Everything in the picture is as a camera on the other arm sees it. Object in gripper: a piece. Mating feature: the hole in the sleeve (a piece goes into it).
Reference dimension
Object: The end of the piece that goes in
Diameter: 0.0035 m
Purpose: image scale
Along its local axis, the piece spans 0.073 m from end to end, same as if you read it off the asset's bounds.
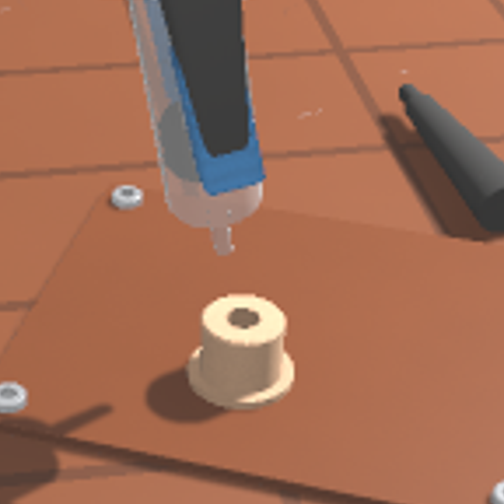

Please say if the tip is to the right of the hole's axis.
no

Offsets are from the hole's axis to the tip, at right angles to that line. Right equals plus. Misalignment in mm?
-3.6 mm

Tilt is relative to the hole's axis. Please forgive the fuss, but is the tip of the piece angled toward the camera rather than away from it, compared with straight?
No

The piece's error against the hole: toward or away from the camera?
Away

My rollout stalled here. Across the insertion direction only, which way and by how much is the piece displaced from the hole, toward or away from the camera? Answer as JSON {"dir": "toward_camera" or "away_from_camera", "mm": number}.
{"dir": "away_from_camera", "mm": 2.6}

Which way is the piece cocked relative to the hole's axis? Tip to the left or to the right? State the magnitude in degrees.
right, 8°

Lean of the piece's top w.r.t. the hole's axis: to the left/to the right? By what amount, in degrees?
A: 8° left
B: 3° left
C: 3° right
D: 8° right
A
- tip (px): (223,249)
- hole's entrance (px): (243,318)
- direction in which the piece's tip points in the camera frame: [0.14, 0.69, 0.71]
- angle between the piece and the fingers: 14°
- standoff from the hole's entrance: 11.7 mm
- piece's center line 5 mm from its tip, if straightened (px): (224,223)
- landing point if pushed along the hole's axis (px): (221,307)
